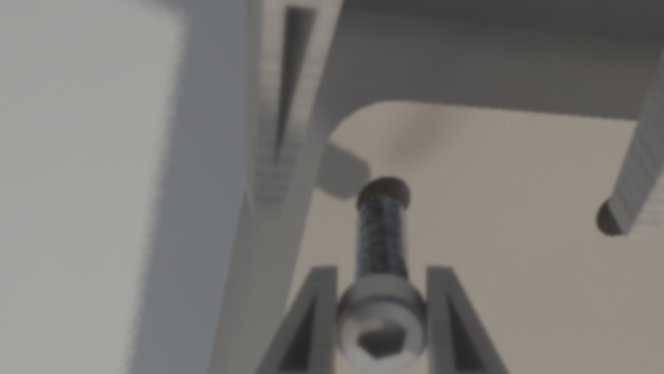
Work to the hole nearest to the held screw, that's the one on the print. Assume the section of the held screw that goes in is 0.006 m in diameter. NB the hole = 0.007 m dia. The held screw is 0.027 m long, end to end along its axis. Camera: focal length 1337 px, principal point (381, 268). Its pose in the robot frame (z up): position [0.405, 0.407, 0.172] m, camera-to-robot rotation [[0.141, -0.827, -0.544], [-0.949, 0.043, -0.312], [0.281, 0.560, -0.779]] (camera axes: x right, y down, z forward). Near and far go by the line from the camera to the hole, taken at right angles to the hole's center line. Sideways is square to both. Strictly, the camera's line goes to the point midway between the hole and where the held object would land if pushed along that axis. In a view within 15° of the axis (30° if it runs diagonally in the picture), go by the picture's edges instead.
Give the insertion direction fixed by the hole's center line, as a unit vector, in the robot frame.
[0.00, 0.00, -1.00]
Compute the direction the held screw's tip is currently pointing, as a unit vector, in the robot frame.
[-0.09, -0.29, -0.95]
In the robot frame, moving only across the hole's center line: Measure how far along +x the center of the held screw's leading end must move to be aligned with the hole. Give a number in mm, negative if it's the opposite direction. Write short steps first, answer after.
Move right ≈ 1.2 mm, along [0.53, -0.85, 0.00]
Move to the far side ≈ 2.0 mm, along [-0.85, -0.53, 0.00]
x: 1.2 × 0.53 + 2.0 × -0.85 = -1.1 mm
Final answer: -1.1
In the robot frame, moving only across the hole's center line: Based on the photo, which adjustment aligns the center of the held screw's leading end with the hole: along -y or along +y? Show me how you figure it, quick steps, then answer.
Move right ≈ 1.2 mm, along [0.53, -0.85, 0.00]
Move to the far side ≈ 2.0 mm, along [-0.85, -0.53, 0.00]
y: 1.2 × -0.85 + 2.0 × -0.53 = -2.1 mm
Final answer: -y
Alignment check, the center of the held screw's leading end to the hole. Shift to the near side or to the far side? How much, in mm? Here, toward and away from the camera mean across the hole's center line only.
2.0 mm to the far side
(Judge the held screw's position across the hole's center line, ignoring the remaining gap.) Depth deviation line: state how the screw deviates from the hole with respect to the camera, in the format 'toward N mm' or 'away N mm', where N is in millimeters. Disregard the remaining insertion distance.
toward 2.0 mm
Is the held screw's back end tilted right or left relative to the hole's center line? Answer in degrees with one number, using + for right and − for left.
-12
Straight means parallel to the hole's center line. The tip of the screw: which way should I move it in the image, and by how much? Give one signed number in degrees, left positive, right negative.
12°
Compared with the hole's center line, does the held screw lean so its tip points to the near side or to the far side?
far side
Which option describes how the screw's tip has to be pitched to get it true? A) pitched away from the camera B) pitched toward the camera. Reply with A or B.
B
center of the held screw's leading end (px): (381, 218)
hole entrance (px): (383, 200)
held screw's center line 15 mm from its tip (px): (381, 280)
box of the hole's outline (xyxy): [356, 176, 410, 224]
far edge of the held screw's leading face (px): (391, 238)
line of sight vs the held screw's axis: 26°
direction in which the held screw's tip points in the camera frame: [0.00, -0.47, 0.88]
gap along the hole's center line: 5.7 mm
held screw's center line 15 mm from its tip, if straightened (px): (420, 291)
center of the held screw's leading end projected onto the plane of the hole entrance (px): (368, 193)
